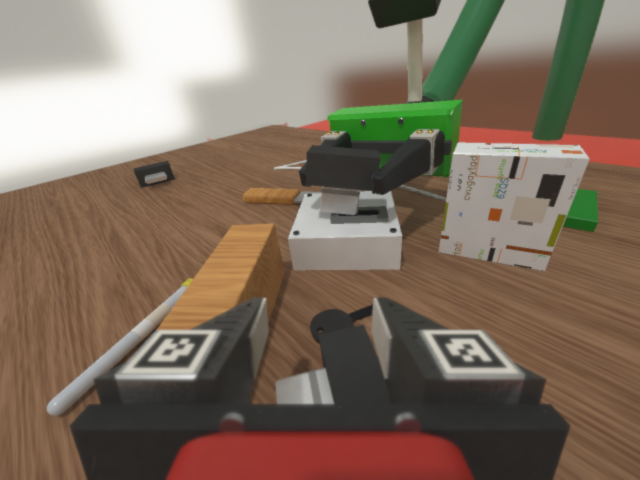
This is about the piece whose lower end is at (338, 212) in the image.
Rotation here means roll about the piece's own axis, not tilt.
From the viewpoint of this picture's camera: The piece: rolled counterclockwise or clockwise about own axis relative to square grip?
counterclockwise
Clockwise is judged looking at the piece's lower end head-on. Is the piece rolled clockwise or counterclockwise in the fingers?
clockwise
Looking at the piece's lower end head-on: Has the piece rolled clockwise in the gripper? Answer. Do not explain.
yes
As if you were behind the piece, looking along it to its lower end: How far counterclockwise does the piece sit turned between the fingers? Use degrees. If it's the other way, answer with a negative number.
28
